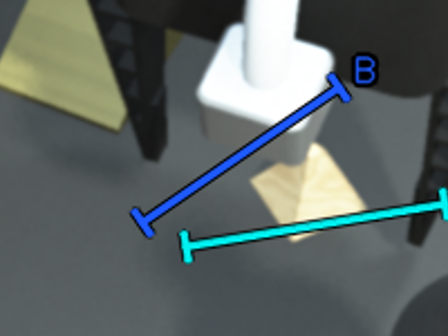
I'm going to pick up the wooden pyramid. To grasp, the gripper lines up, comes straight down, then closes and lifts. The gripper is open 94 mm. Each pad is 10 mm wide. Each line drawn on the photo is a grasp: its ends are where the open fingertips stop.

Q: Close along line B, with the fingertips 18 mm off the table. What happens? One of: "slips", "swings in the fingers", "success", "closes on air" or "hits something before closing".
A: closes on air
